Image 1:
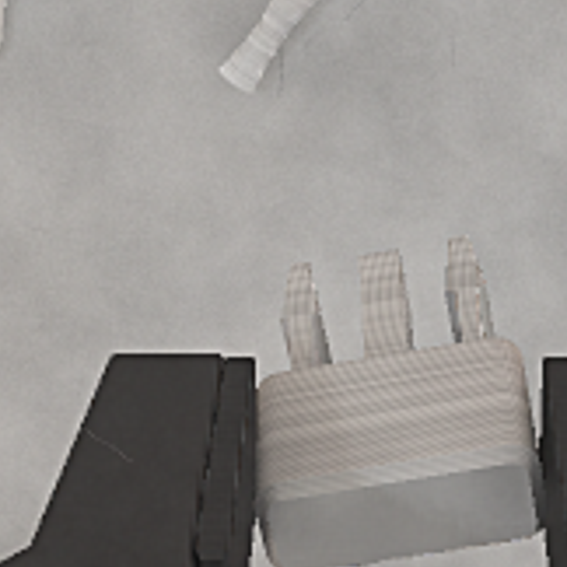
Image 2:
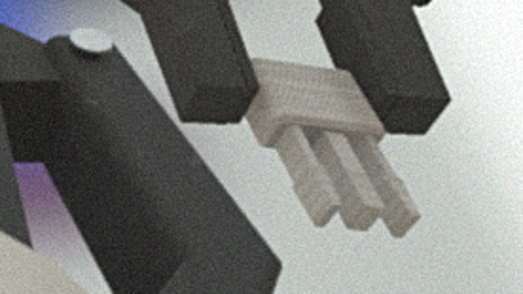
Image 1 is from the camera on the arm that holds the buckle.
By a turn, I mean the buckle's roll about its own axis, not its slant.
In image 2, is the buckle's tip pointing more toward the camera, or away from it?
Toward
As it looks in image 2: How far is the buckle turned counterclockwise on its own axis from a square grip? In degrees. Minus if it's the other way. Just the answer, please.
-10
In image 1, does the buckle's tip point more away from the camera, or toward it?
Away
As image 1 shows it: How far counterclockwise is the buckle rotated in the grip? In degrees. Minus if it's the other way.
+10
